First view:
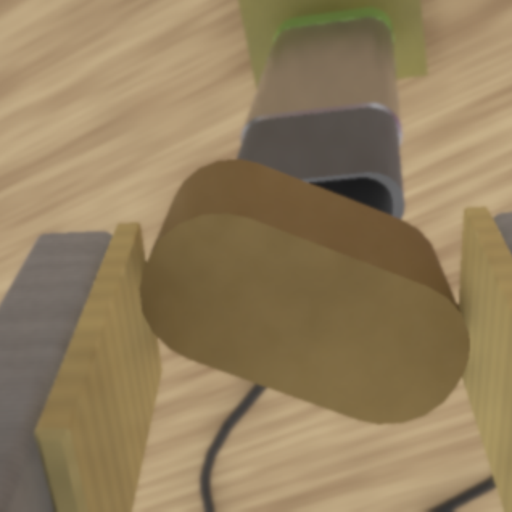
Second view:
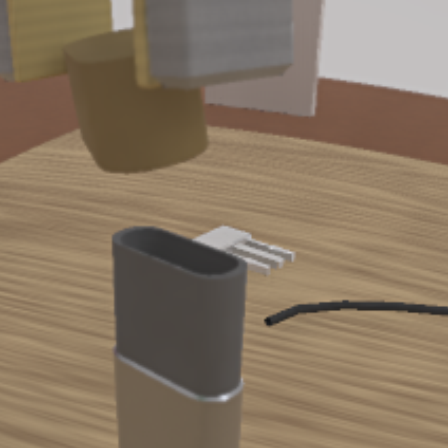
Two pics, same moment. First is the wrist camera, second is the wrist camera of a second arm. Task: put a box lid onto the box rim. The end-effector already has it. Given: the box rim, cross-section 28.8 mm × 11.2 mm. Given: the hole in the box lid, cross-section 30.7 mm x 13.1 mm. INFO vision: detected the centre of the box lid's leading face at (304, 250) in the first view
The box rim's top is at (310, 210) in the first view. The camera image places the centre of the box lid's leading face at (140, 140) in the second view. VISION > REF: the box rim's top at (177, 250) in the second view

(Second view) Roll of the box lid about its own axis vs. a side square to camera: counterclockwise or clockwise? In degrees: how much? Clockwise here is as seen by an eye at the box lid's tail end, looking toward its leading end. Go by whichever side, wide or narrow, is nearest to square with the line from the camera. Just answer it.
9° counterclockwise
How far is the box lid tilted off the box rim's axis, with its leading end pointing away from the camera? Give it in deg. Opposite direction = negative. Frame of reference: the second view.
1
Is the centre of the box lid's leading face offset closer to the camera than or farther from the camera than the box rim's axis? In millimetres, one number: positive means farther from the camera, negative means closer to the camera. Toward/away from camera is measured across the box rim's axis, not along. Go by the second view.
-3.9
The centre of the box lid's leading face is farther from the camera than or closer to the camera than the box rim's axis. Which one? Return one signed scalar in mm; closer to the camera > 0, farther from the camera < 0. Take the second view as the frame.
3.9
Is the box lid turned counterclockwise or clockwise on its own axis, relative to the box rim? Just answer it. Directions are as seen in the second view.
Clockwise
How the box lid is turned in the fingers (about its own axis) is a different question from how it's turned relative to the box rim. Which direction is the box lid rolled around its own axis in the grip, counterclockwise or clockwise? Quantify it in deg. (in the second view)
25° clockwise
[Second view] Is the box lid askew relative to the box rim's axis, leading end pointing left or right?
Right
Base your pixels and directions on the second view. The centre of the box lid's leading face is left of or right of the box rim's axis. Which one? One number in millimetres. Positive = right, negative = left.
-6.4
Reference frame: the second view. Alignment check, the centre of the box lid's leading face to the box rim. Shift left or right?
Right
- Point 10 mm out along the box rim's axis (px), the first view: (305, 247)
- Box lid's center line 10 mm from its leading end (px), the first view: (305, 290)
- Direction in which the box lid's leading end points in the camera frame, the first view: [0.00, -0.28, 0.96]
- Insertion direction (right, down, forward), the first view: [0.09, -0.43, 0.90]
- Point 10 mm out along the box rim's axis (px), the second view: (178, 197)
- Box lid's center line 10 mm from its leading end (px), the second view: (129, 82)
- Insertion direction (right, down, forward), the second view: [-0.07, 0.83, 0.56]
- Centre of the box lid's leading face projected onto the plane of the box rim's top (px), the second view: (140, 259)
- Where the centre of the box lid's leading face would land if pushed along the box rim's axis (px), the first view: (315, 168)
